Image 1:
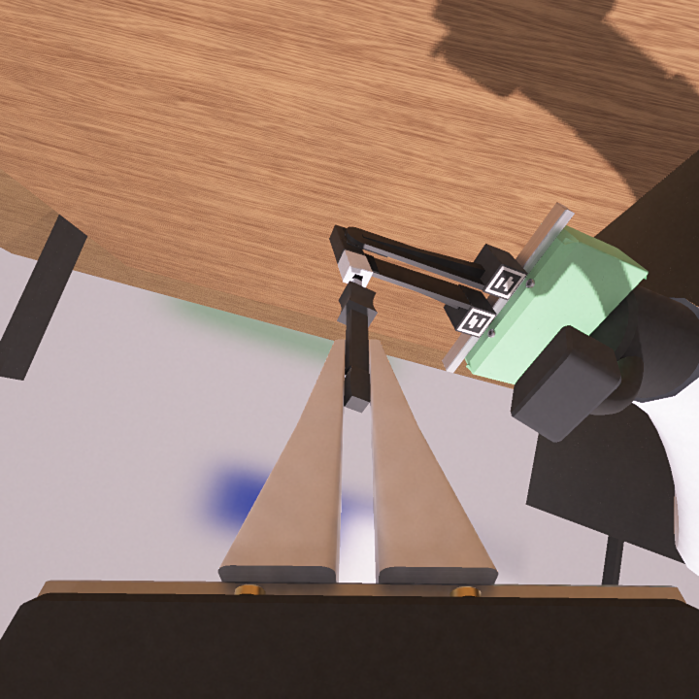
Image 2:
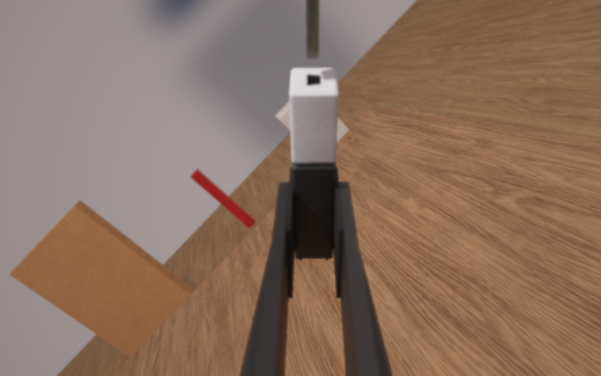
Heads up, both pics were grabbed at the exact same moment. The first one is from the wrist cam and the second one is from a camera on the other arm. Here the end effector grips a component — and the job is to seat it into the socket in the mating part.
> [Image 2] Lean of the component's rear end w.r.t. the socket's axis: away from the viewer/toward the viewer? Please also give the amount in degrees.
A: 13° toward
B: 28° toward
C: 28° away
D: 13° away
D
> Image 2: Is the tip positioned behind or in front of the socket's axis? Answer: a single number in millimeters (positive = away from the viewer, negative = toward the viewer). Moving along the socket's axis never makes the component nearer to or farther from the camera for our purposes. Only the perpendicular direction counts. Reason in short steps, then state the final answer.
Image 2: tip at (313, 58), socket at (313, 79)
Image 1: tip at (357, 281), socket at (358, 277)
Let g be the gap along the axis, d the offset away from image 2's camera, and s the offset to the right in image 2
s ≈ -0.1 mm
In image 2 it looks 3.6 mm out along the axis: 0.91 g + 0.41 d = 3.6
In image 1 it looks 1.3 mm out along the axis: 0.56 g - 0.56 d - 0.61 s = 1.3
Solving: g = 3.4 mm, d = 1.2 mm
Answer: 1.2
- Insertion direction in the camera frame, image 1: [-0.19, -0.66, 0.73]
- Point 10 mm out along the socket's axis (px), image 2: (313, 22)
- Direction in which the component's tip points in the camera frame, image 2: [0.02, 0.91, 0.42]
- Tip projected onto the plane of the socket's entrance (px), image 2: (313, 76)
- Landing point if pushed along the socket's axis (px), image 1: (355, 276)
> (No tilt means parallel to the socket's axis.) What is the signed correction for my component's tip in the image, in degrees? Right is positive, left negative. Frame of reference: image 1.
-9°
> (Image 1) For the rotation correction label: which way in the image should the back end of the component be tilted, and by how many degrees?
Right, 9°
